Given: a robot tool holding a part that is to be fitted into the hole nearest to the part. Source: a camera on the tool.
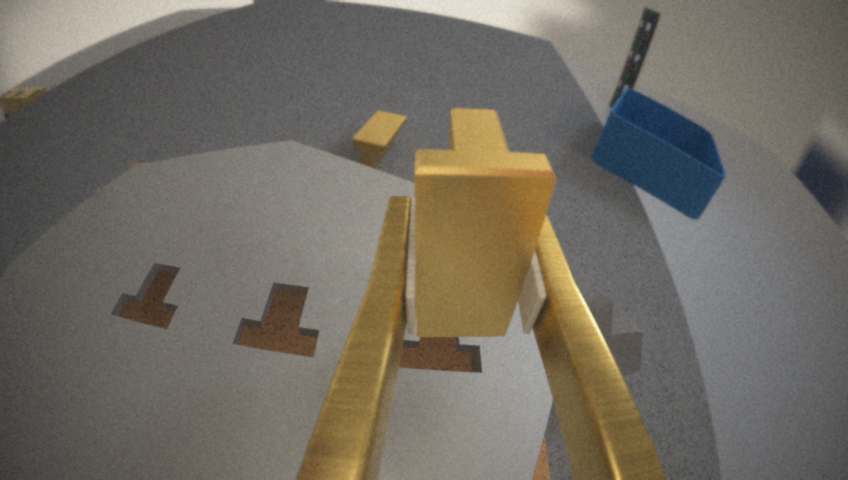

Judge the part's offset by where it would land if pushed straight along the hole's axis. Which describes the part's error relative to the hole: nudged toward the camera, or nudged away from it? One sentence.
It's nudged toward the camera.
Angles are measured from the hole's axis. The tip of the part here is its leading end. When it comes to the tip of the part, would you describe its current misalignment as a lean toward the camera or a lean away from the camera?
Away
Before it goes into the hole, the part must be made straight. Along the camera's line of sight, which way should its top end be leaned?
Away from the camera
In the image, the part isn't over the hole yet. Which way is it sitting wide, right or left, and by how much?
Right, 2 mm
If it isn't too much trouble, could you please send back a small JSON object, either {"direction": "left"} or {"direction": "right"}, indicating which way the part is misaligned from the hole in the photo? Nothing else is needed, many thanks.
{"direction": "right"}
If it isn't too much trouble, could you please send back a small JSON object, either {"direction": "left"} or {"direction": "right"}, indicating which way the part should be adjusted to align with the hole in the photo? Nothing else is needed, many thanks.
{"direction": "left"}
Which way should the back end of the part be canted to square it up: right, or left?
It should be canted right.
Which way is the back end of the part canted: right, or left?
It's canted left.
